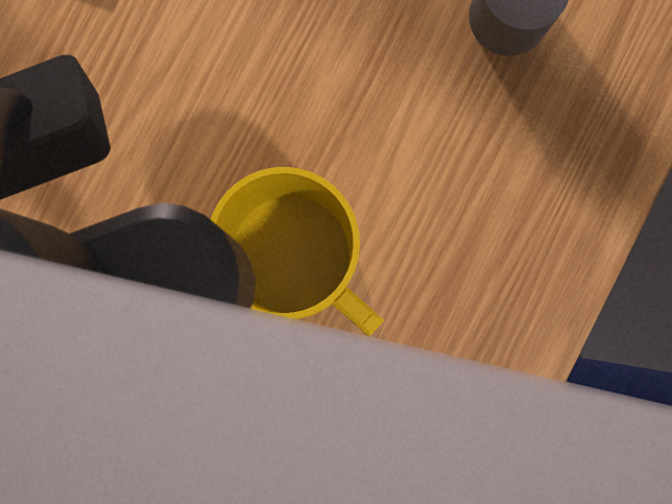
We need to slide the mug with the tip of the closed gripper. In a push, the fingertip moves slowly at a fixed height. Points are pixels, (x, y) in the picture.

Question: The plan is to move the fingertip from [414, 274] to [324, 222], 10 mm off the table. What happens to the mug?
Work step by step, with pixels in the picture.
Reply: In the picture, it goes mostly left.
The center of mass is at [295, 257].
The push's line passes above the center of mass.
Pushing left, above the center of mass, turns it counterclockwise.
Answer: It slides, and turns counterclockwise by about 40° (seen from above).
